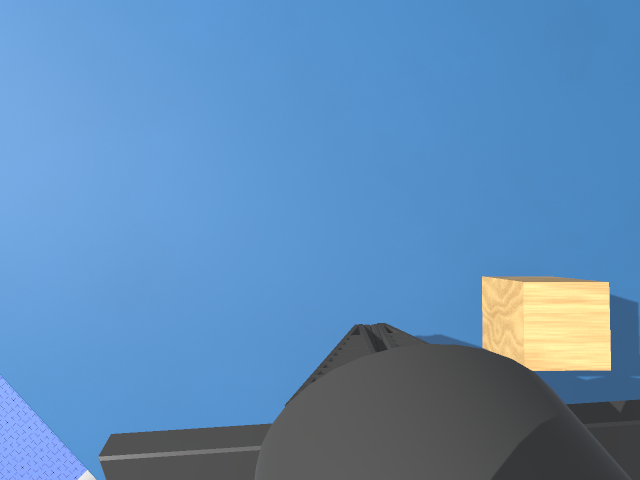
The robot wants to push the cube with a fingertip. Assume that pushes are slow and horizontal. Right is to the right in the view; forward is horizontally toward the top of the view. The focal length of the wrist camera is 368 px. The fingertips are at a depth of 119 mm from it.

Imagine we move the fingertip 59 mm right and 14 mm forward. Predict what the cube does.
It slides, and turns clockwise by about 30° (seen from above).

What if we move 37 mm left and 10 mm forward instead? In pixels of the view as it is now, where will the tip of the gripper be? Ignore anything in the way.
(254, 297)

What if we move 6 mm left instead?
(350, 329)

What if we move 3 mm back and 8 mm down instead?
(365, 334)

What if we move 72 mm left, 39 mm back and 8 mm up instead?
(131, 469)
